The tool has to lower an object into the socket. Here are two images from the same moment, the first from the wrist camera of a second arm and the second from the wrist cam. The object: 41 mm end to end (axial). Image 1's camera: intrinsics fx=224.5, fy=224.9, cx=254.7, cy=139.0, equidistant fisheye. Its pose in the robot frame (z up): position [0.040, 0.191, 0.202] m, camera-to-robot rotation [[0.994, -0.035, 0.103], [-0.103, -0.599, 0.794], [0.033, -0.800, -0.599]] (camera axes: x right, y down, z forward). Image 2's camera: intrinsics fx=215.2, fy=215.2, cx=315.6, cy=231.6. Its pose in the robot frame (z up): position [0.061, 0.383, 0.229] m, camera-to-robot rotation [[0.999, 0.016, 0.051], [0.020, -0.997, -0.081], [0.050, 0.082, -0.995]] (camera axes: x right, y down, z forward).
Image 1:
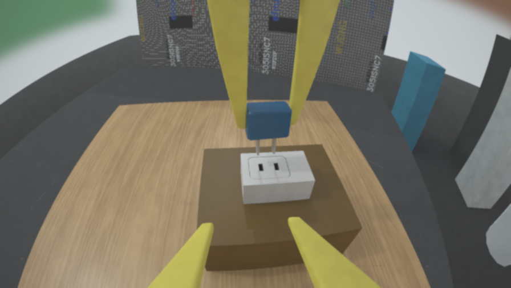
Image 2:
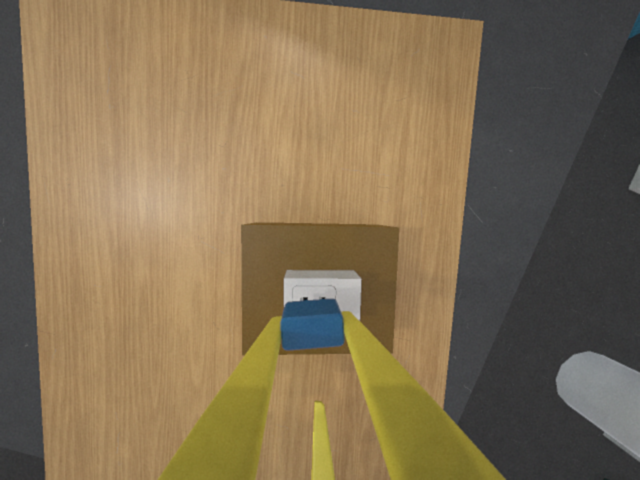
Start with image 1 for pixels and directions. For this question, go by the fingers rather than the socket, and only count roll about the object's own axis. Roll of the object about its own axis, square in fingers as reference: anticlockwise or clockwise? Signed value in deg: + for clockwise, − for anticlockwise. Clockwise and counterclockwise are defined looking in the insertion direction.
0

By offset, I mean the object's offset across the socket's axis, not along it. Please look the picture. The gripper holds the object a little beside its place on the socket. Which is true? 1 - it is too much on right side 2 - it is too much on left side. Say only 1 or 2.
2

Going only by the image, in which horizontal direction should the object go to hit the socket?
Rightward

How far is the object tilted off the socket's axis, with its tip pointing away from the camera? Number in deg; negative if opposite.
-1

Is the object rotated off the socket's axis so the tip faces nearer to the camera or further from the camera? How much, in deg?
1 deg nearer

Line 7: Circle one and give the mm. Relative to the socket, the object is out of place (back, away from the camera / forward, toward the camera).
Back, away from the camera, 5 mm

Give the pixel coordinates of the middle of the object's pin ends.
(265,152)

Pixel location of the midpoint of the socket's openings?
(268,166)

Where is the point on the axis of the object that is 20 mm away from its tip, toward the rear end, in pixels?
(266,131)

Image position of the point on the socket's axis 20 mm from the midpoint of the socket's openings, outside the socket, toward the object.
(270,147)

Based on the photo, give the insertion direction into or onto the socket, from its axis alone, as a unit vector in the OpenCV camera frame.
[-0.03, 0.80, 0.60]

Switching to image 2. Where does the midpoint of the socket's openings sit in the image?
(314,302)

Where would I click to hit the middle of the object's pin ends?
(310,301)

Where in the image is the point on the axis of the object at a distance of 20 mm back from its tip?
(311,314)

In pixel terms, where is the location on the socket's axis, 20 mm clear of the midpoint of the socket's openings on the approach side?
(315,315)

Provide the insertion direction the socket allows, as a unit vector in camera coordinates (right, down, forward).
[-0.05, -0.08, 1.00]

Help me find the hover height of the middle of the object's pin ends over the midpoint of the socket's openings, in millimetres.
11

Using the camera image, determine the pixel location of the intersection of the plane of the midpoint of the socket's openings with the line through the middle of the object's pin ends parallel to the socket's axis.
(310,295)

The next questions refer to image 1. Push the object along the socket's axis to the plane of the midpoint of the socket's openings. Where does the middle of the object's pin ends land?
(264,162)

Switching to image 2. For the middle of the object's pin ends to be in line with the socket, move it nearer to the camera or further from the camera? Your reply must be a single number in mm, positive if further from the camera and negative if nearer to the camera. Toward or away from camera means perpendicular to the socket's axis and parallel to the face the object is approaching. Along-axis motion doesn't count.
6

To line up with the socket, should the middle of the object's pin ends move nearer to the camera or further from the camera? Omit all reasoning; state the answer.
Further
